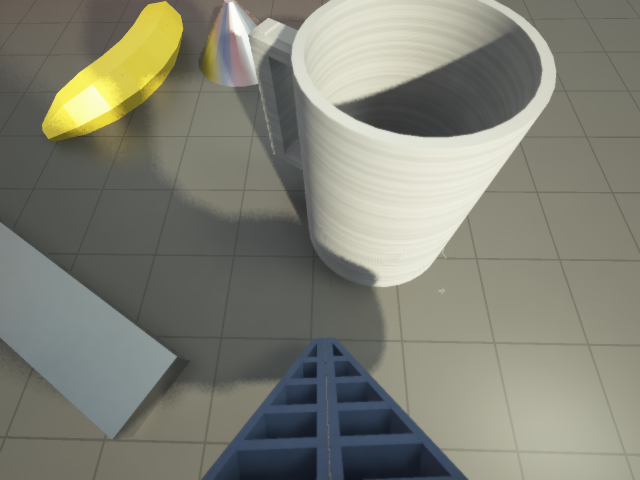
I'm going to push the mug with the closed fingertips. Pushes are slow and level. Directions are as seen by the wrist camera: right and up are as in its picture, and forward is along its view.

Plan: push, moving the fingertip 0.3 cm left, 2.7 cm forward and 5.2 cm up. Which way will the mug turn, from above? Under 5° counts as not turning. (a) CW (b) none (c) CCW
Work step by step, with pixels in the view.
The push goes from [325, 353] to [317, 229].
In the view, it goes mostly up.
The center of mass is at [375, 167]. Projected to the push's height, it's at [368, 202].
The push's line passes left of the center of mass.
Pushing up, left of the center of mass, turns it clockwise.
Answer: a

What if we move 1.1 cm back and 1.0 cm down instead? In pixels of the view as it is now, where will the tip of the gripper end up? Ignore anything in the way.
[325, 390]

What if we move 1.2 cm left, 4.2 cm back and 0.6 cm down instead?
[284, 425]

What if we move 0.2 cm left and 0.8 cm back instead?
[319, 361]
